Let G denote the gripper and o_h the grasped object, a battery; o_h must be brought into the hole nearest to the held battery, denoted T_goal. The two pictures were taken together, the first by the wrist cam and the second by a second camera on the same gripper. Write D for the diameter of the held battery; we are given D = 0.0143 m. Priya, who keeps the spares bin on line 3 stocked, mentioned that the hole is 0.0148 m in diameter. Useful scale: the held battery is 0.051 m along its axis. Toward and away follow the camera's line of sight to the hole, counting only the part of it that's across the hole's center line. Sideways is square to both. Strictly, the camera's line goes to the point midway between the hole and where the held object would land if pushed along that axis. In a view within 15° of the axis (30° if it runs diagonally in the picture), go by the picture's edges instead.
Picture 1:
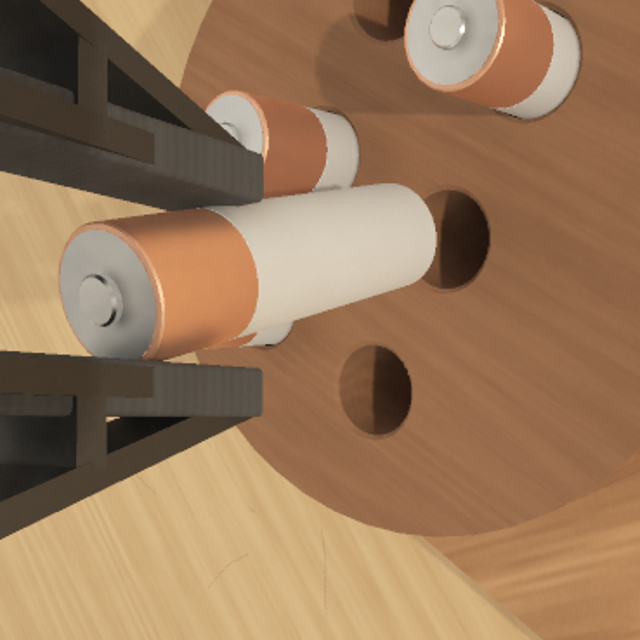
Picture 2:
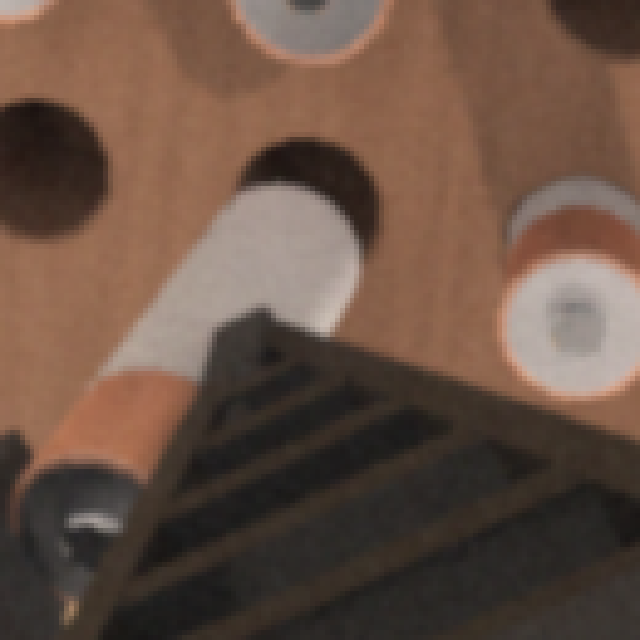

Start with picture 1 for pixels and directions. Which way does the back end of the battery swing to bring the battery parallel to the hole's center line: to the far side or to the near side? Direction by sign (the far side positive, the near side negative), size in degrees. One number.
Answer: 3
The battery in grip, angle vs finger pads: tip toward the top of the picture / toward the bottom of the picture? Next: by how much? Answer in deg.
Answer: Up, 17 degrees
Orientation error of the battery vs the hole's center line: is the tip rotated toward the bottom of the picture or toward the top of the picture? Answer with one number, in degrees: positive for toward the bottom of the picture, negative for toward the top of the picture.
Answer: -9
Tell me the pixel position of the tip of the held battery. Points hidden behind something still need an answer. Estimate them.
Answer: (393, 235)
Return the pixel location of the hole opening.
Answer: (444, 239)
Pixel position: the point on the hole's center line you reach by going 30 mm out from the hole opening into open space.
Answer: (313, 229)
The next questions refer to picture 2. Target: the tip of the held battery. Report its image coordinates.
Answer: (286, 253)
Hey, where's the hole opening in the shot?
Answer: (305, 209)
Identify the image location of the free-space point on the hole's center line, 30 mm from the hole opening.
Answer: (258, 319)
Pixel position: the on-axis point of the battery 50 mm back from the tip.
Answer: (98, 538)
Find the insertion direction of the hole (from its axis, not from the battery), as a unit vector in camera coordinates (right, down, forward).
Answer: [0.20, -0.36, 0.91]
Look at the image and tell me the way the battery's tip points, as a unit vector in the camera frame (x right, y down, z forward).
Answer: [0.32, -0.45, 0.83]
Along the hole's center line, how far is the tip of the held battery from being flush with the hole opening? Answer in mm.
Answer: 13 mm
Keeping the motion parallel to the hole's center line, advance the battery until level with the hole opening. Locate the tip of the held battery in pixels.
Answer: (305, 209)
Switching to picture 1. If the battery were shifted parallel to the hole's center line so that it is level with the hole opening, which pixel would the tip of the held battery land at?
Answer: (443, 239)
